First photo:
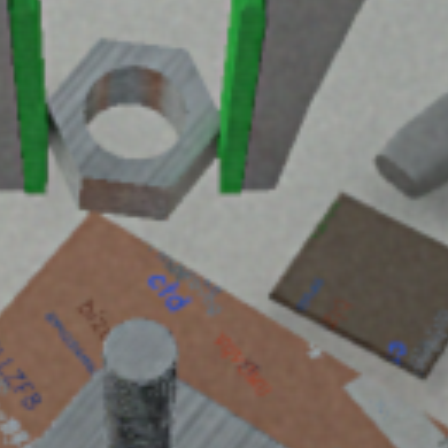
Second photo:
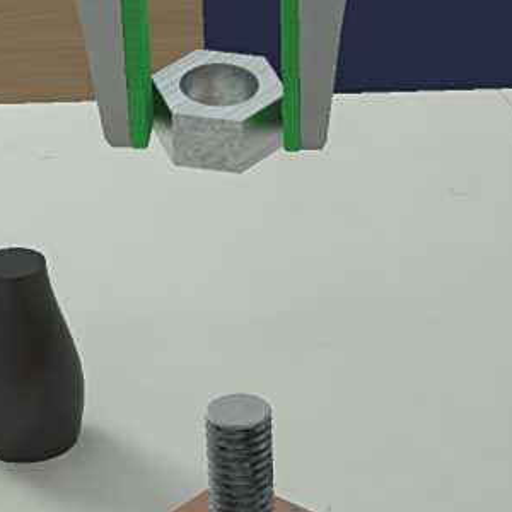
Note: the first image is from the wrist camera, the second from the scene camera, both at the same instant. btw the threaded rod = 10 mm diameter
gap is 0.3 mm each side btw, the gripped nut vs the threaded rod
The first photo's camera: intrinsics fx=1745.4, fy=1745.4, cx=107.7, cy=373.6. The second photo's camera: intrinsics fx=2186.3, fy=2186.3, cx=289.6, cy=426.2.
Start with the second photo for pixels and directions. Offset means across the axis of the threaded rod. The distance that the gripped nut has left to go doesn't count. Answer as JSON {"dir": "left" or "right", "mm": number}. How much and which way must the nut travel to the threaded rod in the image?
{"dir": "right", "mm": 1}
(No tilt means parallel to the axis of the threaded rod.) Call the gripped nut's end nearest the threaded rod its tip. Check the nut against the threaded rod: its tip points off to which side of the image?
Left
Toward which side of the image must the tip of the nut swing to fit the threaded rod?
Right
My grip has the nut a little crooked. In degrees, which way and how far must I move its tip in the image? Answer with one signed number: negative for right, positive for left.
-2°
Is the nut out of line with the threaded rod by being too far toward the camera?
No
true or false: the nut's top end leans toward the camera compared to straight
true
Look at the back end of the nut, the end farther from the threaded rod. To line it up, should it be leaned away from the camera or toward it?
Away
